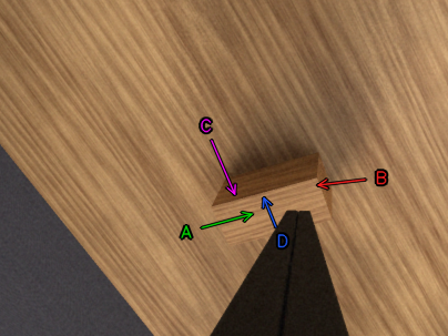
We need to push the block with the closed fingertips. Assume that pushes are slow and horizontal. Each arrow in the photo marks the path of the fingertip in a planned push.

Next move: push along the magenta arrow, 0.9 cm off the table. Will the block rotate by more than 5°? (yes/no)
yes
